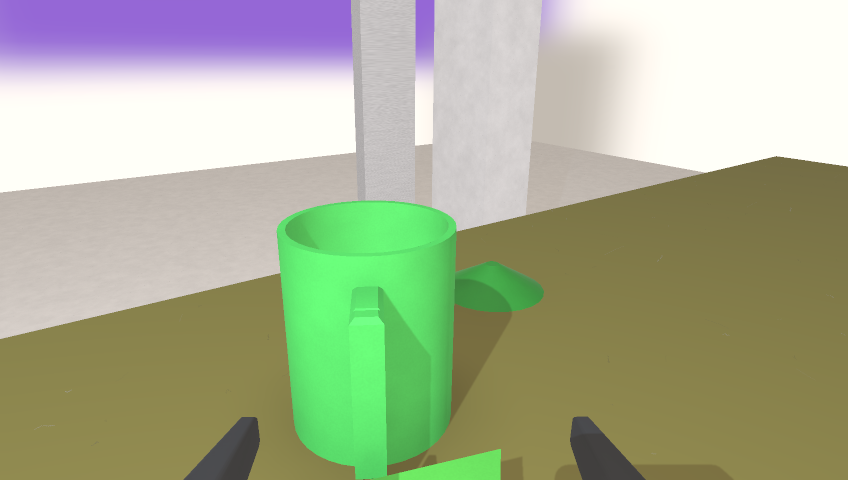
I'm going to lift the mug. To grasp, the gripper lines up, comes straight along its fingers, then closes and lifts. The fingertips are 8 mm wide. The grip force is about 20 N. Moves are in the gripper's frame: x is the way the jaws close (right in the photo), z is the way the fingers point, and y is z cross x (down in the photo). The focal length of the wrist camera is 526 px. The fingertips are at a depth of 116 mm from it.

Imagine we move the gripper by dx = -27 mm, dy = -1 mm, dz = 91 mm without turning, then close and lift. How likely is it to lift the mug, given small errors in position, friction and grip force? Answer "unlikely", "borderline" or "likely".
unlikely

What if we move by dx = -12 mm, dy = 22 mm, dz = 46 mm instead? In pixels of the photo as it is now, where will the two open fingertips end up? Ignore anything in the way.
[268, 386] and [486, 386]

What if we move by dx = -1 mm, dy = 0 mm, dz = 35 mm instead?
[289, 345] and [533, 345]
